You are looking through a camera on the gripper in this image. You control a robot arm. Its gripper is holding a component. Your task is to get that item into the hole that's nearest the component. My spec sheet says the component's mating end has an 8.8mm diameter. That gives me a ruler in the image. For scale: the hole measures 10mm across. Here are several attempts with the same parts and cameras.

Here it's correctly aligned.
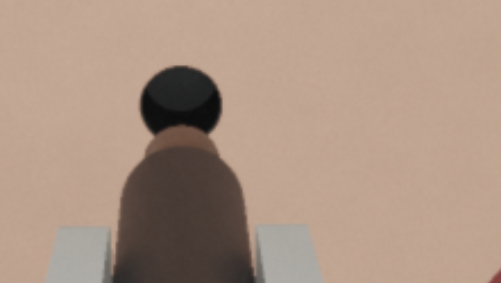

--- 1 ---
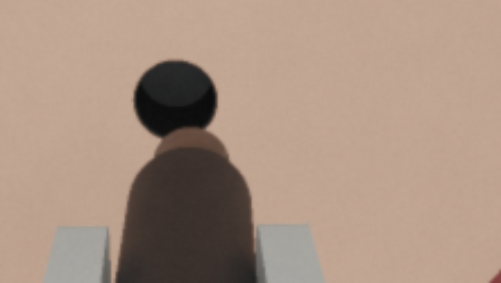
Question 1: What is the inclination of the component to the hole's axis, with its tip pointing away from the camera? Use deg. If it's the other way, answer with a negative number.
0

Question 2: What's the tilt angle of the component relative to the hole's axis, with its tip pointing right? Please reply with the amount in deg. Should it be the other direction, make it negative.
1

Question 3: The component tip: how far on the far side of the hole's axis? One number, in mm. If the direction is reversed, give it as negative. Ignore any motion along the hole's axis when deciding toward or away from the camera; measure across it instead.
1.9
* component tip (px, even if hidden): (191, 163)

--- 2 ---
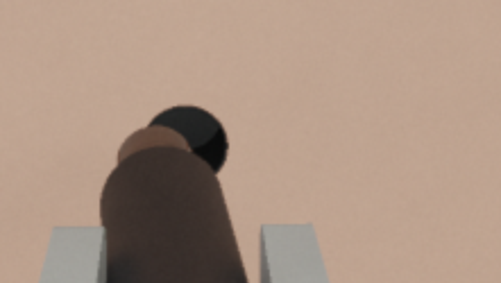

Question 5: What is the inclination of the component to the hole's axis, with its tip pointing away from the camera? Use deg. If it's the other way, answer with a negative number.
0

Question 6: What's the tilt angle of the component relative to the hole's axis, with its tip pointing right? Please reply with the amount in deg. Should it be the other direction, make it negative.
-4

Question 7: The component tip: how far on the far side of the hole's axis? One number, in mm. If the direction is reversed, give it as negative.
-2.5
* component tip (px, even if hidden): (154, 161)

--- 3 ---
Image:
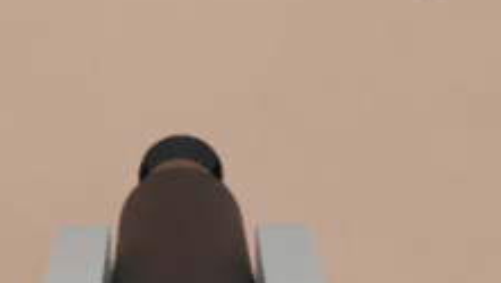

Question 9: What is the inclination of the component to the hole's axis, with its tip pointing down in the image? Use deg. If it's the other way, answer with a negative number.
0

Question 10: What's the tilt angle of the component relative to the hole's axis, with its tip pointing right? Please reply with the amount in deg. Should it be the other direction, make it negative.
0

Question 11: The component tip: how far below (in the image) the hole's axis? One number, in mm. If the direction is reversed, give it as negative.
-1.4
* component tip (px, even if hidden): (179, 195)

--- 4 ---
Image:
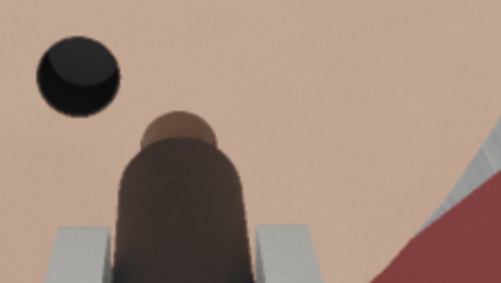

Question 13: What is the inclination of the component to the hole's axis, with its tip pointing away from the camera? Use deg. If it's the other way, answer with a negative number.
-3

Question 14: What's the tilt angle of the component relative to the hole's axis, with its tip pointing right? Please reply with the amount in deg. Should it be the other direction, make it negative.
-1

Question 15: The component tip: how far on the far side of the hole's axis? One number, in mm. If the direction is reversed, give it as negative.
1.3
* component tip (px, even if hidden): (179, 146)

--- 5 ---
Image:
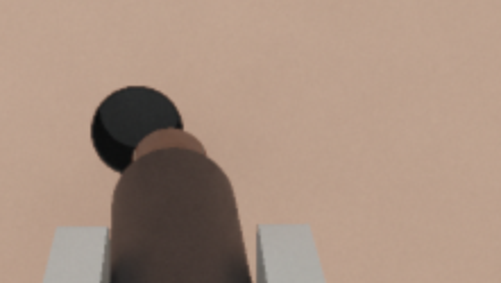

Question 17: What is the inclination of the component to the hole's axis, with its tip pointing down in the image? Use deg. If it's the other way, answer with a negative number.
-5

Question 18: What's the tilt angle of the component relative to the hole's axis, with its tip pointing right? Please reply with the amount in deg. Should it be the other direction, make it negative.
-2

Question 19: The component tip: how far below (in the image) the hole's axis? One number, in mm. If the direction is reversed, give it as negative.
3.5
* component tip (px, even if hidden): (170, 164)

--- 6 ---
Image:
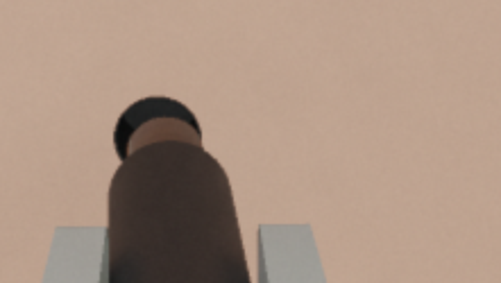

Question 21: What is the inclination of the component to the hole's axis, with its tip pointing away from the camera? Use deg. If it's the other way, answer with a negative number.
0

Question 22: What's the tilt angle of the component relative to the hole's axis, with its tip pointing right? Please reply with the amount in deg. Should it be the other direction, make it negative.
-2

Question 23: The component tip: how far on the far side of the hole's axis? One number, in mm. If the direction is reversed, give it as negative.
-2.0
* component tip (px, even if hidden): (165, 152)

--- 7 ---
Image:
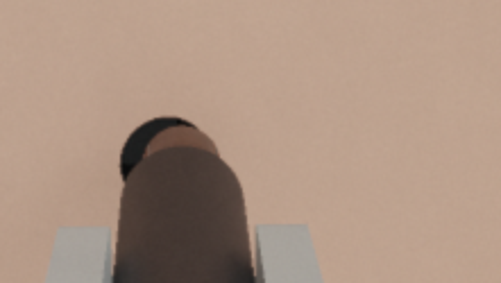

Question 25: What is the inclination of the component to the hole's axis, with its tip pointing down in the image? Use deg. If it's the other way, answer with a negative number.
0

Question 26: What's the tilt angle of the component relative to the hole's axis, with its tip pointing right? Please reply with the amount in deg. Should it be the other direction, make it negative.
14

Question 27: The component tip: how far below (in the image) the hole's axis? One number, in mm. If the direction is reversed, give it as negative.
-0.2
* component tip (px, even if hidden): (181, 161)
